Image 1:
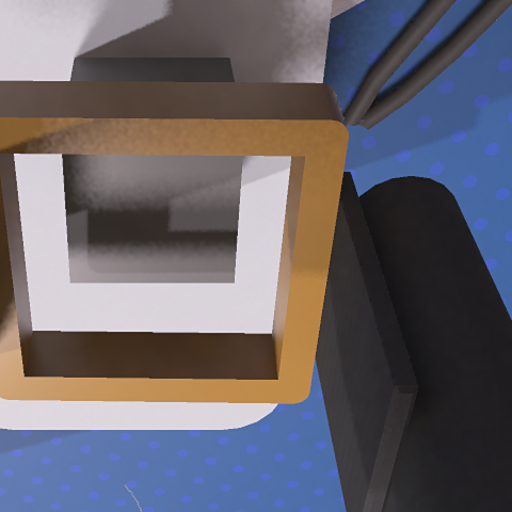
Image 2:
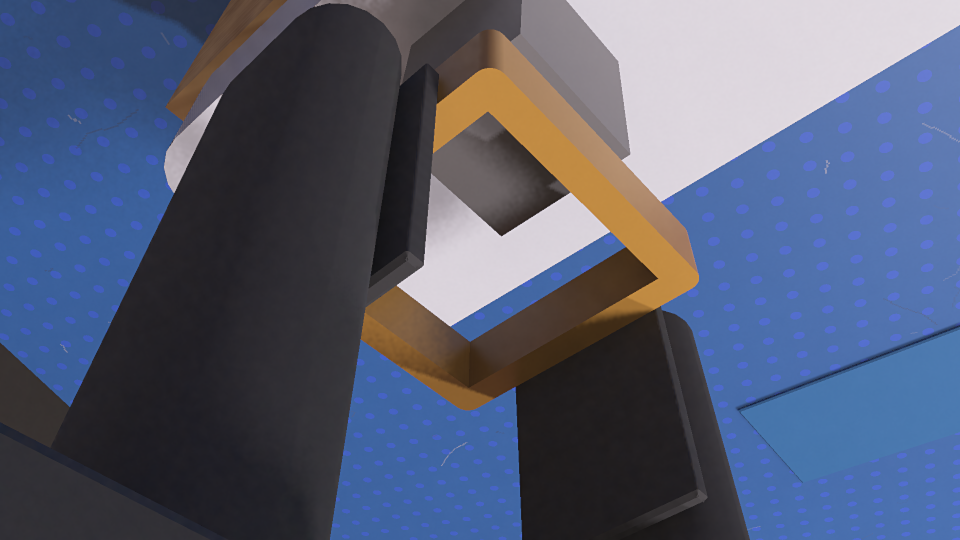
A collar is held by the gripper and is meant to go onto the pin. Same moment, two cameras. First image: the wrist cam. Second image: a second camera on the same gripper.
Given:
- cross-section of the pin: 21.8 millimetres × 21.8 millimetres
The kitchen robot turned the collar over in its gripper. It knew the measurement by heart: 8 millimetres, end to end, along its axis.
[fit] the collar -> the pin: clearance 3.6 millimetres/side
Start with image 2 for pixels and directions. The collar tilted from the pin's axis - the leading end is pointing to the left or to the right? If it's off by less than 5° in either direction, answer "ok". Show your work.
Leading end at (478, 224)
10 mm back along its center line: (476, 281)
If it were straight, that would be at (472, 282)
The difference has a component of 3.7 px to the right
At about 9.05 px/mm, that's 3.7 / 9.05 = 0.4 mm
Its back end leans asin(0.4 / 10) = 2° that way, so its leading end points to the left
Answer: ok
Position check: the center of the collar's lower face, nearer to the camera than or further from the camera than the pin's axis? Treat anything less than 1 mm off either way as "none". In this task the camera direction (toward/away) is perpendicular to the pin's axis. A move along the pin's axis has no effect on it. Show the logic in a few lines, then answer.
Image 2: leading end at (478, 224), pin at (510, 145)
Image 1: leading end at (152, 233), pin at (152, 212)
Let g be the gap along the axis, d the offset away from image 2's camera, and s the offset to the right in image 2
s ≈ -3.2 mm
In image 2 it looks 9.5 mm out along the axis: 0.56 g + 0.83 d + 0.02 s = 9.5
In image 1 it looks 2.3 mm out along the axis: 0.51 g - 0.61 d + 0.61 s = 2.3
Solving: g = 12.2 mm, d = 3.3 mm
Answer: further
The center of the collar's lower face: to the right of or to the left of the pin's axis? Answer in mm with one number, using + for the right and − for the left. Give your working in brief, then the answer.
Leading end at (478, 224), pin at (510, 145)
Gap along the axis ≈ 12.2 mm
Pushed straight on, it lands at (483, 164)
Its miss has a component of 25.2 px to the left
Scale that way ≈ 7.78 px/mm
Offset = 25.2 / 7.78 = 3.2 mm
Answer: -3.2
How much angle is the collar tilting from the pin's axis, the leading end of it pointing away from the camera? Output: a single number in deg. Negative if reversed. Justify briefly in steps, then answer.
If it were straight, the collar would be seen about 40° from end-on
It's seen about 39° from end-on
Its back end leans 40 - 39 = 1° nearer to the camera, so its leading end points further from the camera
Answer: 1
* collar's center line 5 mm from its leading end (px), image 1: (151, 259)
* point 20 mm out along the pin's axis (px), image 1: (152, 308)
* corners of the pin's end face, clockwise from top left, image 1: (60, 133), (244, 133), (234, 283), (70, 283)
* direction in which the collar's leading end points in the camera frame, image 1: [0.02, -0.62, 0.79]
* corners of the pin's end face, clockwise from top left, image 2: (389, 135), (520, 33), (630, 154), (501, 236)
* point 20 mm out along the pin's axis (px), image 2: (504, 248)
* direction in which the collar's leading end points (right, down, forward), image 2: [0.01, -0.67, 0.74]
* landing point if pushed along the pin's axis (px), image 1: (151, 180)
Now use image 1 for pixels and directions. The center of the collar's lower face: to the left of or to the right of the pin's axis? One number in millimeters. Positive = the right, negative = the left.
0.0
